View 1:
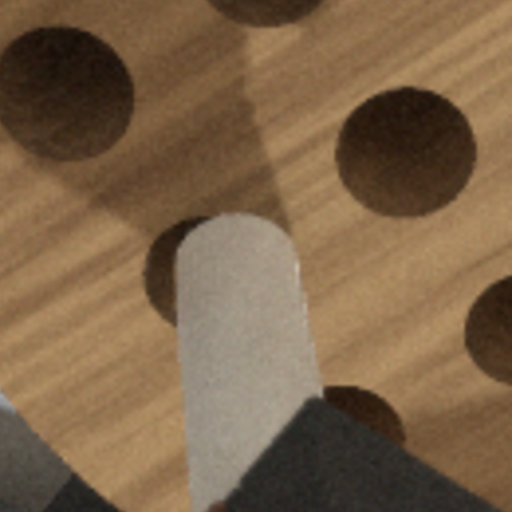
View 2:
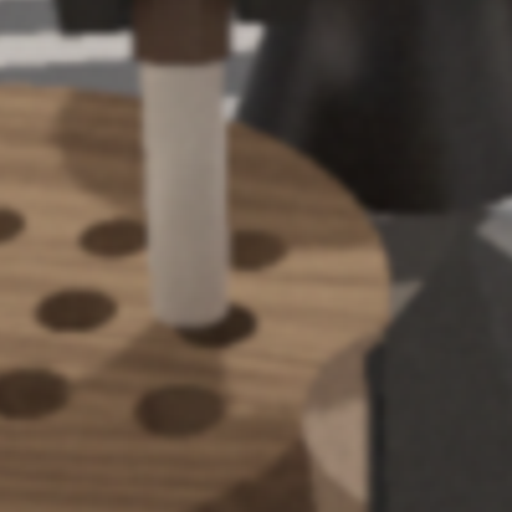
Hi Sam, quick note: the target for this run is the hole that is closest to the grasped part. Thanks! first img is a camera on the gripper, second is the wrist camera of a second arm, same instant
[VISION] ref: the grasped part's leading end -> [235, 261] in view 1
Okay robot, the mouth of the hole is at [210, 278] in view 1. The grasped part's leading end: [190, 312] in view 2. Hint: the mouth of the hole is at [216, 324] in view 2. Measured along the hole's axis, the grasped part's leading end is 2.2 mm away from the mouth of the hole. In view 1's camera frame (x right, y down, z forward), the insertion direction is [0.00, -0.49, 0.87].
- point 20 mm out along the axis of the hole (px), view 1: [194, 397]
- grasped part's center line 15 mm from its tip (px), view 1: [249, 367]
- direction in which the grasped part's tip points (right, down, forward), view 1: [-0.11, -0.59, 0.80]
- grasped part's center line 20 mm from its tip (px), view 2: [185, 173]
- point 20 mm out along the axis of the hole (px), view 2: [210, 197]
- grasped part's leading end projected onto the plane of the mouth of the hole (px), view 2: [190, 325]
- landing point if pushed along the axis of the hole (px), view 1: [236, 250]
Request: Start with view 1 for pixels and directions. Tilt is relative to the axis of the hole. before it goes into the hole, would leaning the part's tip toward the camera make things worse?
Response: yes
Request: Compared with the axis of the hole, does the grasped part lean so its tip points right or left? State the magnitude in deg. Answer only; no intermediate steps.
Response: 7.3° left
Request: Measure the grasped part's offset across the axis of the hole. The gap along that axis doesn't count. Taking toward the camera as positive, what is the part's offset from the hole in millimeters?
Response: 3 mm
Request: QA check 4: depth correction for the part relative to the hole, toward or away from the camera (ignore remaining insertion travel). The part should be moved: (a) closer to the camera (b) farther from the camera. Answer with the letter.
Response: b
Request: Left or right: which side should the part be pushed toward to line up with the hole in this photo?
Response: left
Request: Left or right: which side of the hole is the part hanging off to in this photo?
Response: right
